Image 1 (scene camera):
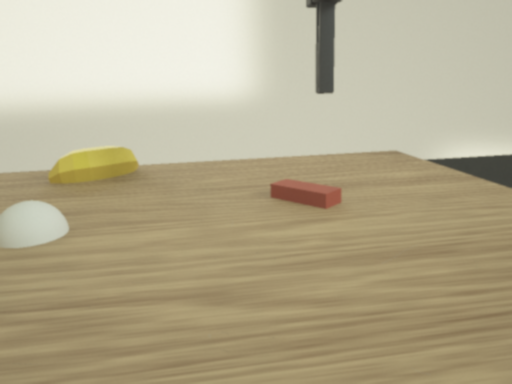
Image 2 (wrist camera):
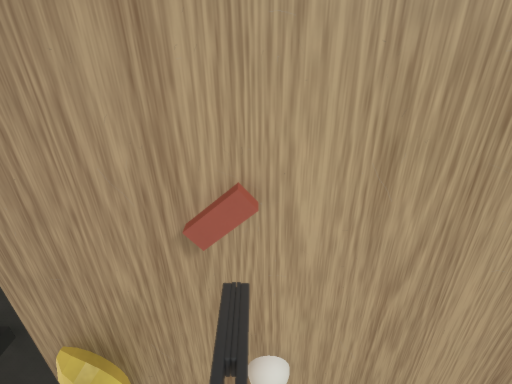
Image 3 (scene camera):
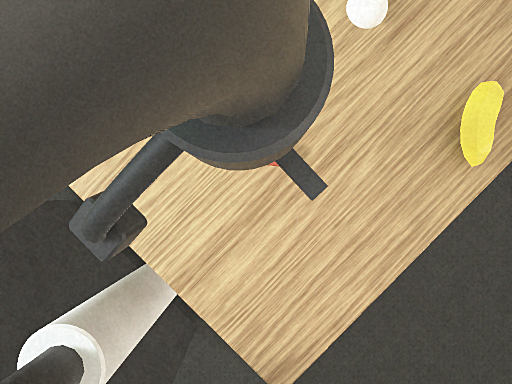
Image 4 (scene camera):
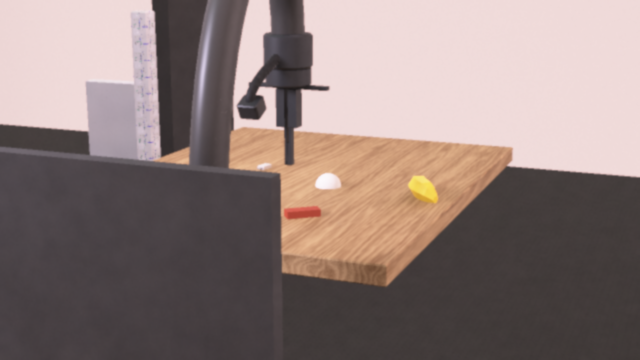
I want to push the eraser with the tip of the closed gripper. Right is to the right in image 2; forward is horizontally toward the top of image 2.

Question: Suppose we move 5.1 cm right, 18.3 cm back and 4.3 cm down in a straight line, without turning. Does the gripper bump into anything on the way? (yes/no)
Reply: no
